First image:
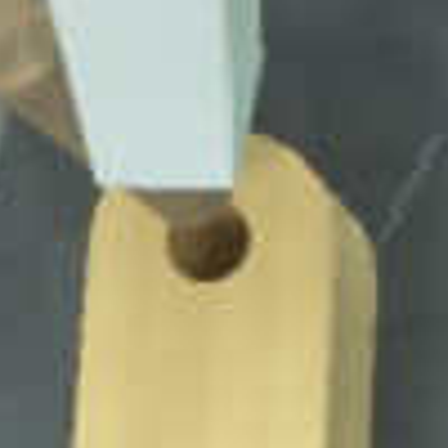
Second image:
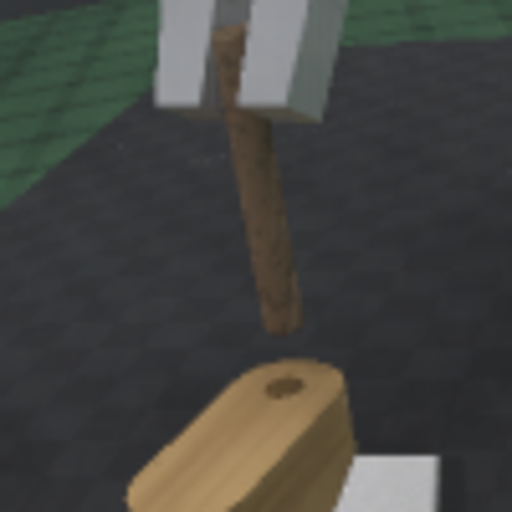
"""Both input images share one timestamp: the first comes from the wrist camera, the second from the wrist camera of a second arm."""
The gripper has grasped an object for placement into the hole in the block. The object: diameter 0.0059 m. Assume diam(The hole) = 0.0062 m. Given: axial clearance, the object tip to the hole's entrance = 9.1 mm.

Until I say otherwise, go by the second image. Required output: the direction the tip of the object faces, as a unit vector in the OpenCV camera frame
[0.10, 0.85, 0.51]
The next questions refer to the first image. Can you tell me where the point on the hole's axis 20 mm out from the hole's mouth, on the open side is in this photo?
(143, 192)
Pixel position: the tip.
(191, 186)
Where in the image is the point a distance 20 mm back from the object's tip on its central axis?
(121, 127)
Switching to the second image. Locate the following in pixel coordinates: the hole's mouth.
(284, 387)
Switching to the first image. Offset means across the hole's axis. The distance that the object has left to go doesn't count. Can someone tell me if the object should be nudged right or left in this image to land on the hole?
It should be nudged left.
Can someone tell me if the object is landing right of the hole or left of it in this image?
It's landing right of it.
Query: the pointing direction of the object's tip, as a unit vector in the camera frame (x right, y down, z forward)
[0.04, 0.23, 0.97]
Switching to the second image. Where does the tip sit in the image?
(284, 326)
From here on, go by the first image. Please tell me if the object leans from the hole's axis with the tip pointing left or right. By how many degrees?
0°
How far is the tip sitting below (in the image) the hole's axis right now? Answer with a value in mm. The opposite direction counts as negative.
-2.3
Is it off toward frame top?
Yes
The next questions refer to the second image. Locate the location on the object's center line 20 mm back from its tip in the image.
(261, 199)
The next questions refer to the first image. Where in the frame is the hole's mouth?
(208, 240)
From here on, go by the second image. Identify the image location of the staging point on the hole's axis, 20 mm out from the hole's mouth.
(260, 265)
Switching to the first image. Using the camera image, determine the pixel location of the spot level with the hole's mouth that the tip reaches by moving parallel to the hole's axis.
(218, 208)
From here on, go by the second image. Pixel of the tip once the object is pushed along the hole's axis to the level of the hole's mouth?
(295, 380)
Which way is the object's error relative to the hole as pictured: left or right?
Right
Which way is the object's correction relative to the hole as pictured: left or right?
Left
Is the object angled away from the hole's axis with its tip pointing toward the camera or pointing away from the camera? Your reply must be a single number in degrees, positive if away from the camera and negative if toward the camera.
0
